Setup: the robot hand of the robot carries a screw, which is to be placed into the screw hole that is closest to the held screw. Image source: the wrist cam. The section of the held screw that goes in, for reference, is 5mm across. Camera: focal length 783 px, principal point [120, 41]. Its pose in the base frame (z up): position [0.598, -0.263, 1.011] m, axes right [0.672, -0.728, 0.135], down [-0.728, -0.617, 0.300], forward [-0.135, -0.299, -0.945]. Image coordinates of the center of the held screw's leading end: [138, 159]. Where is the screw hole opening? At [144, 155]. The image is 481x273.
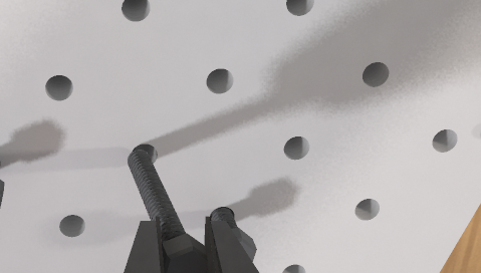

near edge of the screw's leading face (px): [136, 149]
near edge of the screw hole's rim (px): [141, 144]
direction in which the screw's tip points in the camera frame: [-0.19, -0.35, 0.92]
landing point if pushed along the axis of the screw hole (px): [137, 155]
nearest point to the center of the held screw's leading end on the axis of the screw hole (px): [144, 159]
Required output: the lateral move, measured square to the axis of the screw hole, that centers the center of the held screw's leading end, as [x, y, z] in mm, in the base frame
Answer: [0.9, -1.0, 0.1]
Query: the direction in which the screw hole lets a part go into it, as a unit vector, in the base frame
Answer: [0.07, 0.00, -1.00]
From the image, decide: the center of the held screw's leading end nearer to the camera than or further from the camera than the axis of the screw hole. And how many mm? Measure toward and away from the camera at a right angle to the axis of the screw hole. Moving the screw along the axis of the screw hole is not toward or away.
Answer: nearer, 0.3 mm
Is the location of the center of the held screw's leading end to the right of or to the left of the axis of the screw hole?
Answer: left
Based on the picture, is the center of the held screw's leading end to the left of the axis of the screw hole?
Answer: yes
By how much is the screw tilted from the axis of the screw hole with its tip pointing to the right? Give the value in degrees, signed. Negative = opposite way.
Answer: -6
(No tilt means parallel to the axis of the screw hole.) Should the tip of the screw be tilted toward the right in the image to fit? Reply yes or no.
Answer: yes
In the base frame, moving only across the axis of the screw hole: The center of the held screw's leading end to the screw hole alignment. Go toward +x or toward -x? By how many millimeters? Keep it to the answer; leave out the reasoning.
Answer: +x, 0.9 mm
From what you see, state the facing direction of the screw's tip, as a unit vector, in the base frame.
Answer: [0.00, 0.08, -1.00]
